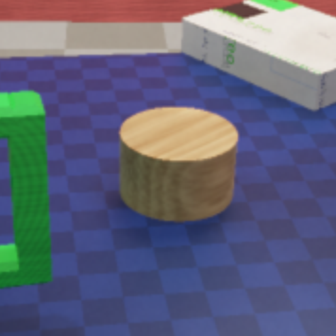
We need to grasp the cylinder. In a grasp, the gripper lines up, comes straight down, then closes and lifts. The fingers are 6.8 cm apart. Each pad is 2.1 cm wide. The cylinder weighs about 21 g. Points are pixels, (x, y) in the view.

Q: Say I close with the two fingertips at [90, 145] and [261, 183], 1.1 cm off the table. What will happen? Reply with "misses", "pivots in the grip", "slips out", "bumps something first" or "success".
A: success
